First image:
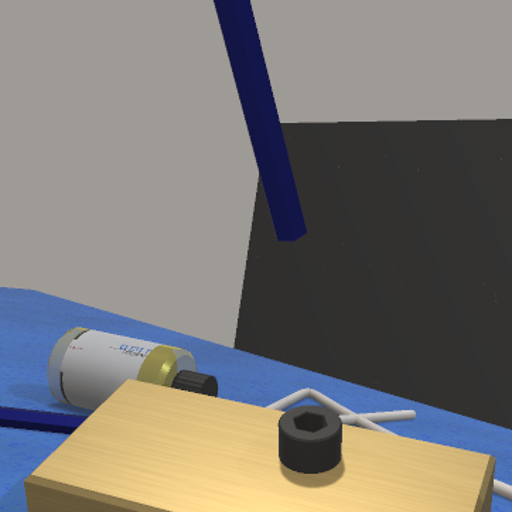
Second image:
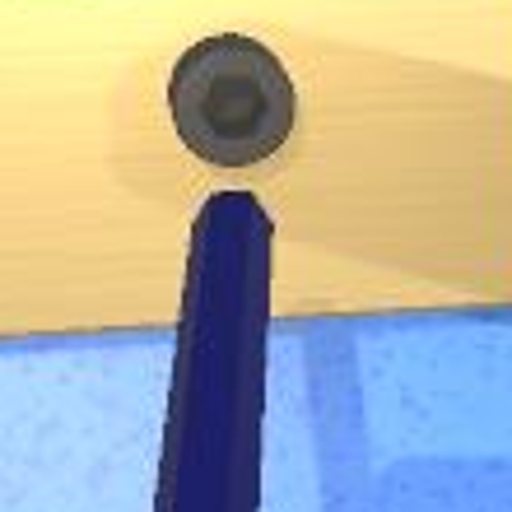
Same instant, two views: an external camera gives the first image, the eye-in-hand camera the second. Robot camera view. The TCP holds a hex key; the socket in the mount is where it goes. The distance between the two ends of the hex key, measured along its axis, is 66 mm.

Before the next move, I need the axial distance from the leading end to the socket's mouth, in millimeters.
43.3 mm
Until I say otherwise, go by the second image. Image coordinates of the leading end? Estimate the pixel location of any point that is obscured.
(233, 221)
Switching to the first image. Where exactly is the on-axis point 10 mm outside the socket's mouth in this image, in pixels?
(310, 381)
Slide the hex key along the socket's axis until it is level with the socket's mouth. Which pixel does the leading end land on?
(292, 418)
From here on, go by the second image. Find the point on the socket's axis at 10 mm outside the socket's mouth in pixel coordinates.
(243, 128)
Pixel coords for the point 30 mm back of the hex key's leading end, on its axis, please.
(213, 430)
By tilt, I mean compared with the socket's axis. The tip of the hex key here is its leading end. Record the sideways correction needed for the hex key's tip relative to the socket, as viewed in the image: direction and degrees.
Left, 8°
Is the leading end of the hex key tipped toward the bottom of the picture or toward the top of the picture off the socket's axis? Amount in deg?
up, 12°
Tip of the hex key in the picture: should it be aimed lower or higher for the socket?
lower
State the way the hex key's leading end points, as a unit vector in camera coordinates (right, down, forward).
[0.00, -0.55, 0.84]
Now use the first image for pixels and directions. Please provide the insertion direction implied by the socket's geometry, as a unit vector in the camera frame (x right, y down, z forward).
[0.01, 0.93, 0.38]
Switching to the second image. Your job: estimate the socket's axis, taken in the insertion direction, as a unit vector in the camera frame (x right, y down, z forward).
[-0.14, -0.35, 0.93]
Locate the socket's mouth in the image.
(234, 108)
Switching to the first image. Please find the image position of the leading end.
(291, 234)
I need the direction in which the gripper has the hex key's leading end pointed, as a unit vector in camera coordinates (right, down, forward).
[0.22, 0.84, 0.50]
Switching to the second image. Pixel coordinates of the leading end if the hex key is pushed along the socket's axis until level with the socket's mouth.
(198, 110)
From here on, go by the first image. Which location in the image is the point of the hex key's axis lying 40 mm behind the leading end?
(243, 47)
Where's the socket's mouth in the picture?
(310, 421)
